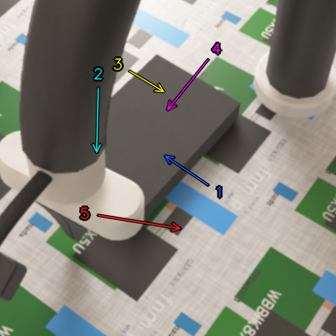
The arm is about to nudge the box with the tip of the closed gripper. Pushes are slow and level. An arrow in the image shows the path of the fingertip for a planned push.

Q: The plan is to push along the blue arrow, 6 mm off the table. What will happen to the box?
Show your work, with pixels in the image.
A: The push goes from (208, 185) to (165, 156).
In the image, it goes mostly left.
The center of mass is at (146, 136). Projected to the push's height, it's at (146, 141).
The push's line passes through the center of mass.
Pushing left, through the center of mass, slides it with almost no turn.
Answer: It slides along with almost no turn.
